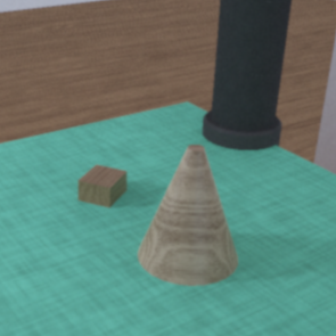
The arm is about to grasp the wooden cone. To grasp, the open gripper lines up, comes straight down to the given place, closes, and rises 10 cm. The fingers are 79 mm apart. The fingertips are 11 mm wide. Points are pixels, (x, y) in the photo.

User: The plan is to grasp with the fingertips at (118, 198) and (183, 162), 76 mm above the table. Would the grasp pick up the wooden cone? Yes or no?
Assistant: No
